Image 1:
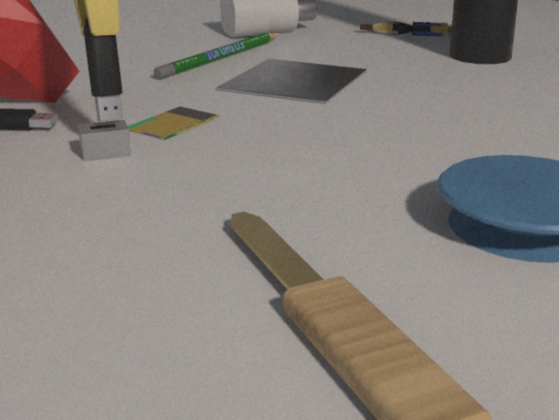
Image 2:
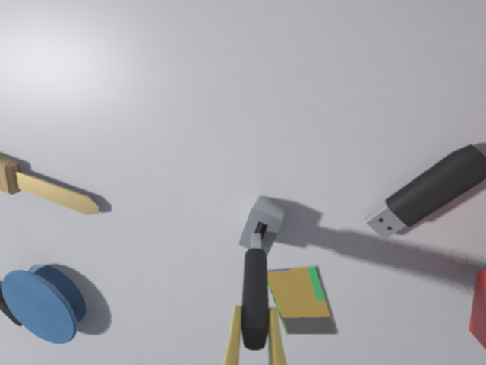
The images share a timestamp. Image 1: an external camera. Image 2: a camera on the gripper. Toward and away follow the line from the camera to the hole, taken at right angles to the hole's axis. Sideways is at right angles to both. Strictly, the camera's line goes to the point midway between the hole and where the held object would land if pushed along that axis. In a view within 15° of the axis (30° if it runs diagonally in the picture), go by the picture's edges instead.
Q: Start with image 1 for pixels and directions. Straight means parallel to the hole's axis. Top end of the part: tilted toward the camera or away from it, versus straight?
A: Away
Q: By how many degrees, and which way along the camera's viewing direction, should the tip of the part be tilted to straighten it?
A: 15.6° away from the camera
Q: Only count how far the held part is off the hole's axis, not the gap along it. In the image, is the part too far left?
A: No
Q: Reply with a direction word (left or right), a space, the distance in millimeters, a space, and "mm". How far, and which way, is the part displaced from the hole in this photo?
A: right 4.0 mm
